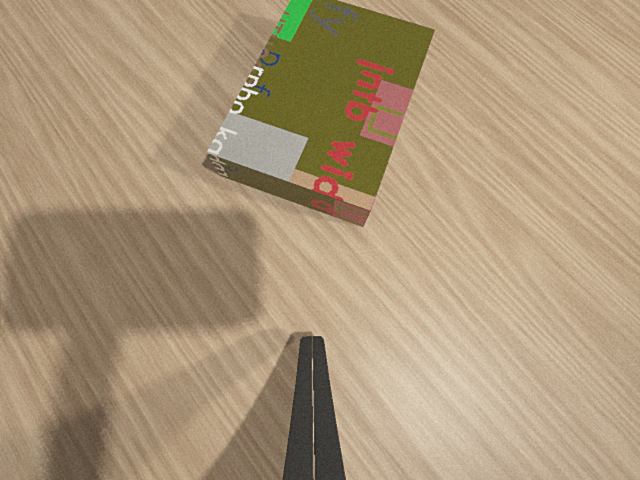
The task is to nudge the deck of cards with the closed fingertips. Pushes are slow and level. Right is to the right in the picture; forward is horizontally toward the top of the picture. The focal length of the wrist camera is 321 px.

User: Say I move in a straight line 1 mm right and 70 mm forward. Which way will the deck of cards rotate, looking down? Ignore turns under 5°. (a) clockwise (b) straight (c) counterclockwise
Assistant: b
